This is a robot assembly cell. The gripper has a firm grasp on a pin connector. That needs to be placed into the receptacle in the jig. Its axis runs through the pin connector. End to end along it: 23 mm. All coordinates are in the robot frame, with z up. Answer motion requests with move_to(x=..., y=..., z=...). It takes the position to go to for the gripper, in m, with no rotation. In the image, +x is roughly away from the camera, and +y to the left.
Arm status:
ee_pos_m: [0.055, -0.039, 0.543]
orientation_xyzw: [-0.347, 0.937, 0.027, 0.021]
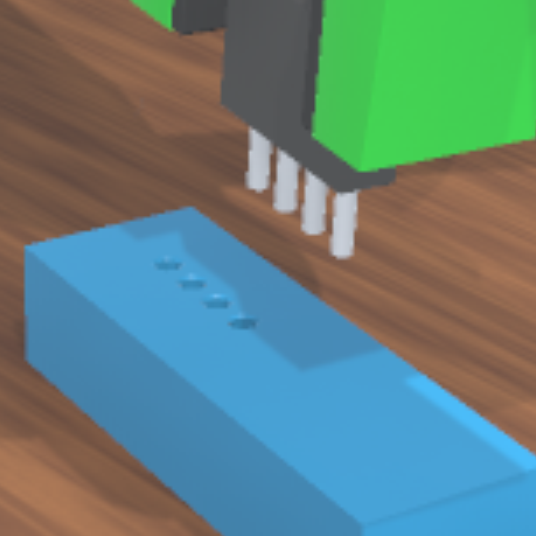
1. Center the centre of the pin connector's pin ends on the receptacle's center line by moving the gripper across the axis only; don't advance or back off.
move_to(x=0.067, y=-0.028, z=0.543)

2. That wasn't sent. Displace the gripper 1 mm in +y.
move_to(x=0.055, y=-0.038, z=0.543)
